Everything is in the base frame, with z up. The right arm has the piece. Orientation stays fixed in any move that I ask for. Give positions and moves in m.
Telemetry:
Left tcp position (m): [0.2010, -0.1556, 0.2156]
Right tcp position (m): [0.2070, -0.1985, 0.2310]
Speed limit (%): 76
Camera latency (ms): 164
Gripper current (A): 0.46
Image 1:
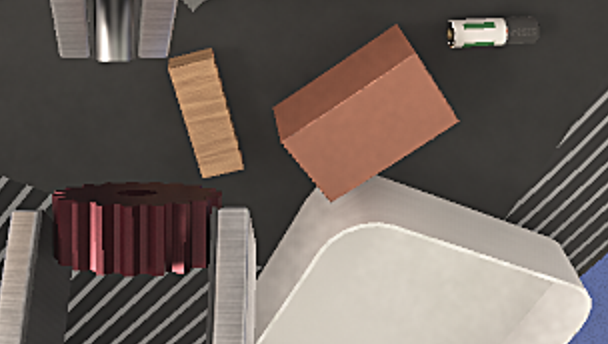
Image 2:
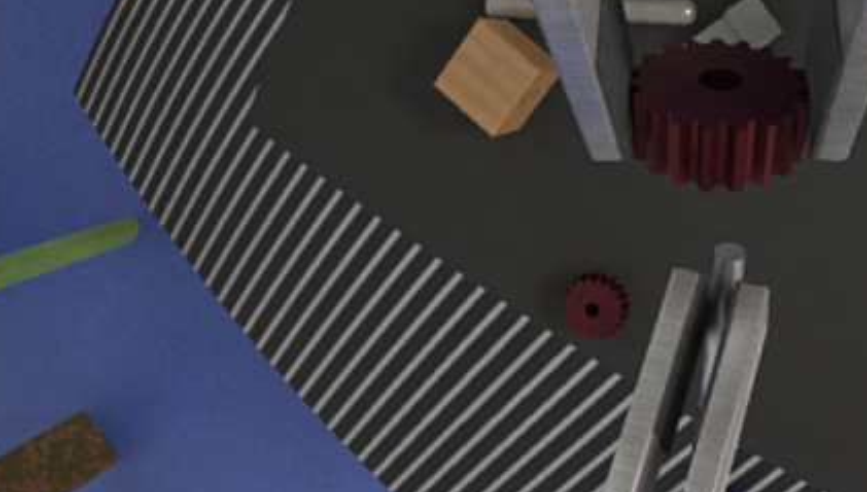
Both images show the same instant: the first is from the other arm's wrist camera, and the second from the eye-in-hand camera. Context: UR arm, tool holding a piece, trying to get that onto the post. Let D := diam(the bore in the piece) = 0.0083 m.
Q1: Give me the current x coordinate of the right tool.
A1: 0.2070 m
